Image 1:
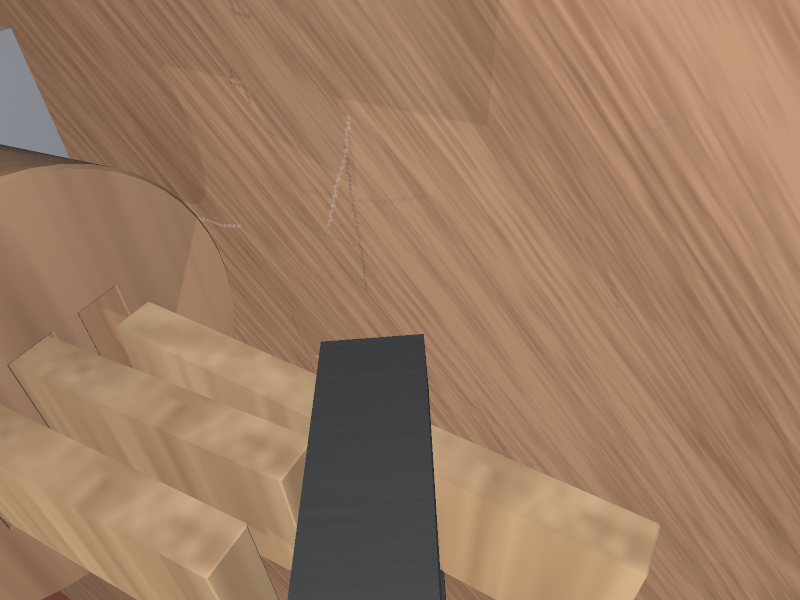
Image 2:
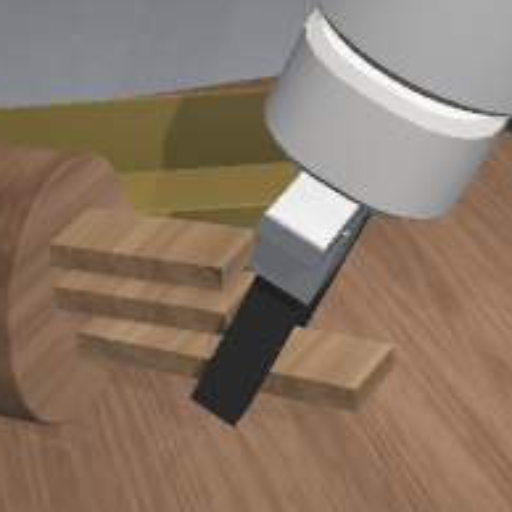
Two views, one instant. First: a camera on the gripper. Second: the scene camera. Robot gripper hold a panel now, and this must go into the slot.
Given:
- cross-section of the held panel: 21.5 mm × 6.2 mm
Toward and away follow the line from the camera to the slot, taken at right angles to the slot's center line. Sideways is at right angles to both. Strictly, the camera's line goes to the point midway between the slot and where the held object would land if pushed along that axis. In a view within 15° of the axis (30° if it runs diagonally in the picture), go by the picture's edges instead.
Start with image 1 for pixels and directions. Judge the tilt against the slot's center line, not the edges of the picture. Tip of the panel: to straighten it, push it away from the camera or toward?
Away
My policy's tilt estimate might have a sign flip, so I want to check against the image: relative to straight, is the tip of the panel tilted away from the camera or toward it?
The tip is tilted toward the camera.
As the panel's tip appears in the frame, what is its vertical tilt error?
Tip tilted up
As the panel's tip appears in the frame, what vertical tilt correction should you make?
Tip tilted down
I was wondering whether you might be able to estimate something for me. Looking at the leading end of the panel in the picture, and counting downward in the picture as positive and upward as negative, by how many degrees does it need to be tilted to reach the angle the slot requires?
+4°
